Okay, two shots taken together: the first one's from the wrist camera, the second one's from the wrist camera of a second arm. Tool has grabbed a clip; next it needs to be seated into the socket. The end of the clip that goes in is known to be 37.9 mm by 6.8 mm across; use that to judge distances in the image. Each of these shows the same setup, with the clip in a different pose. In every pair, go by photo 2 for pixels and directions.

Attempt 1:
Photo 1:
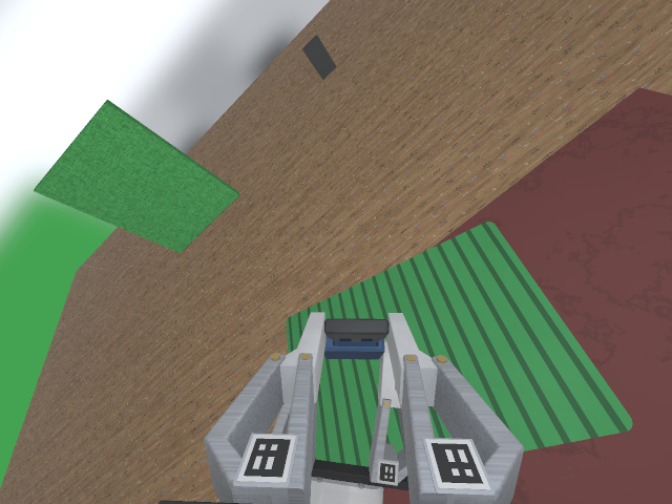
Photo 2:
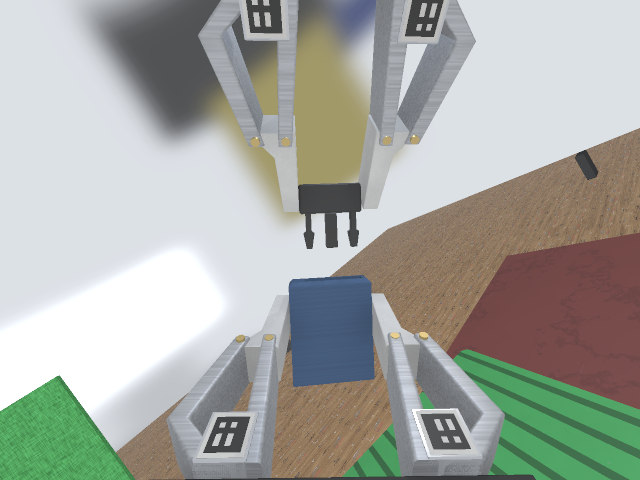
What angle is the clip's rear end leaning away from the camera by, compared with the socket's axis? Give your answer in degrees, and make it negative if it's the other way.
0

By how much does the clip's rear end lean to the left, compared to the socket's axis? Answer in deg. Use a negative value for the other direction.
0

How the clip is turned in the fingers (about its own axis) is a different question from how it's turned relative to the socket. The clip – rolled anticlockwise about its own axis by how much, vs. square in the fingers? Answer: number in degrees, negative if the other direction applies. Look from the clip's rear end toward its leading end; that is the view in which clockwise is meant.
0

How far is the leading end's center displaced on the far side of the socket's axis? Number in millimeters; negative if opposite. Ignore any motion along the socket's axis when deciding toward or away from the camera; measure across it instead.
0

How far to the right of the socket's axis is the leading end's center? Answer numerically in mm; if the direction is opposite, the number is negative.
0
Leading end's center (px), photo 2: (331, 247)

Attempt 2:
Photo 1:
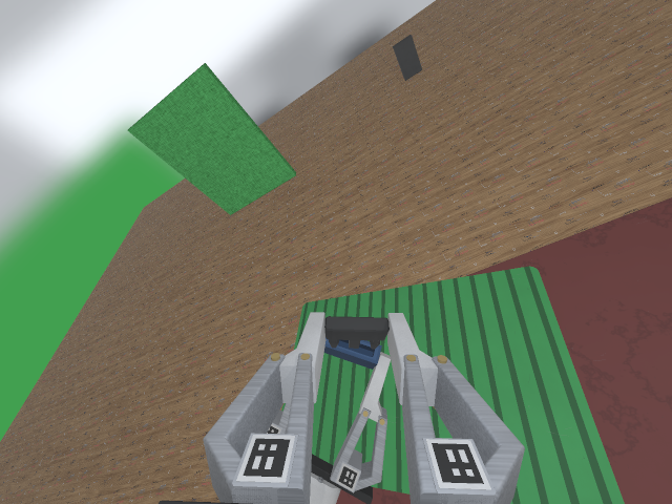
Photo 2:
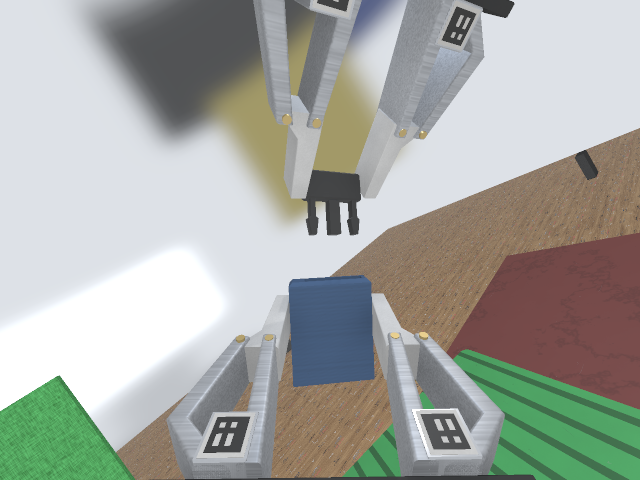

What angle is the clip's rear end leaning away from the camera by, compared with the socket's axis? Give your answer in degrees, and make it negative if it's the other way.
9

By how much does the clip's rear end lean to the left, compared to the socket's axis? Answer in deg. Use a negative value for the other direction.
1

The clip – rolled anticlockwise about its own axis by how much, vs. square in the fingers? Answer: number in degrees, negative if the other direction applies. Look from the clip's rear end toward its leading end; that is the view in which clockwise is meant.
0

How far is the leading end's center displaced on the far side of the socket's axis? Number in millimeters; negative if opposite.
-2

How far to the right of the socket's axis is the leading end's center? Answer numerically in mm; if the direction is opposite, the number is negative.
2
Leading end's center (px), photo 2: (334, 234)

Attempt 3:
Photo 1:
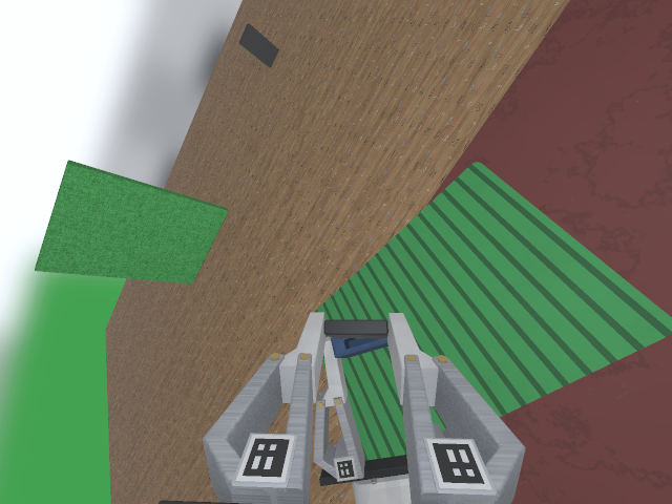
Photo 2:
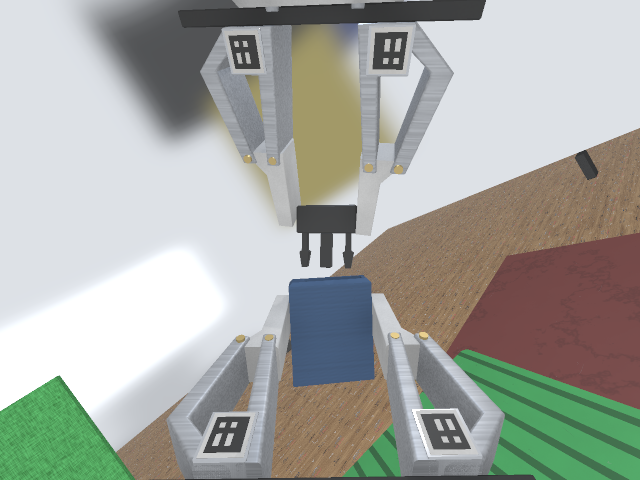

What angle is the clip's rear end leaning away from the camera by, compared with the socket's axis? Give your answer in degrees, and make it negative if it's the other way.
2

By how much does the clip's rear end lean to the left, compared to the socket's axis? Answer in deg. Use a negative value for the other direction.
-3

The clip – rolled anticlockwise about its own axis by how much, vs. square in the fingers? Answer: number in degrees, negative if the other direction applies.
-1

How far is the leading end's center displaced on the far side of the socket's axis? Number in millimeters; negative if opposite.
3

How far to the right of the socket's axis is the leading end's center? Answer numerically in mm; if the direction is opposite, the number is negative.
-4
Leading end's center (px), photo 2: (326, 267)
